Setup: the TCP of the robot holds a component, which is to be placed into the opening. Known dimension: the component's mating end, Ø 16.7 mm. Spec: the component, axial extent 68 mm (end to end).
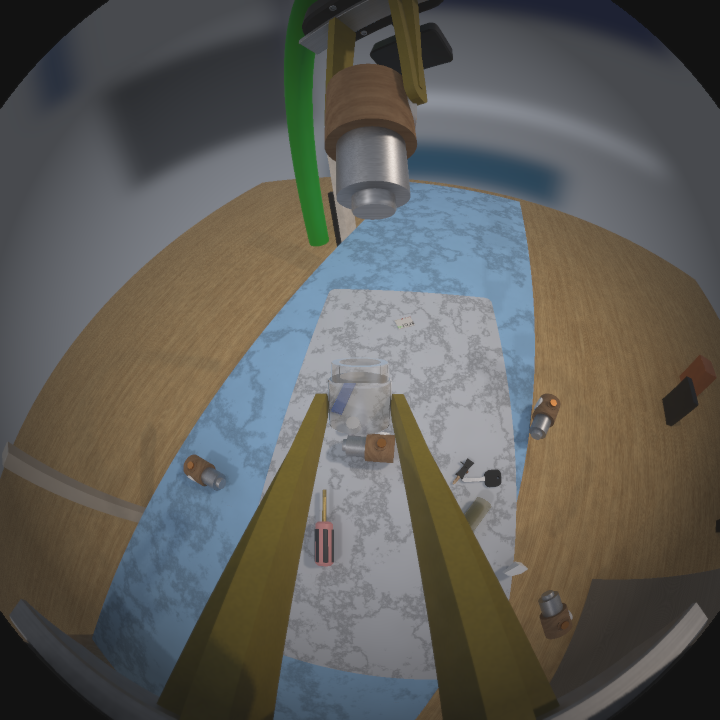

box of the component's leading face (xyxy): [352, 204, 395, 219]
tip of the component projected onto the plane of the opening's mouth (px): (373, 368)
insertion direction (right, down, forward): [-0.01, 0.99, 0.17]
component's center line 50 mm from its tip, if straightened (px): (372, 114)
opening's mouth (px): (359, 361)

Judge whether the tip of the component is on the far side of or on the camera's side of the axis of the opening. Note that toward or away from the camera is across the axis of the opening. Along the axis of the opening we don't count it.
camera's side

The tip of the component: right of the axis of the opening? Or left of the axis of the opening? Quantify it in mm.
right, 5.3 mm
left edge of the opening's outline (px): (339, 361)
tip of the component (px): (374, 212)
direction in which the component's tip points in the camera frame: [0.03, 0.99, 0.14]

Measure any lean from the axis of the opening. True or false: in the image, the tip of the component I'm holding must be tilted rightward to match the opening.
False
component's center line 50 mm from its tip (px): (369, 116)
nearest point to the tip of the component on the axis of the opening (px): (360, 224)
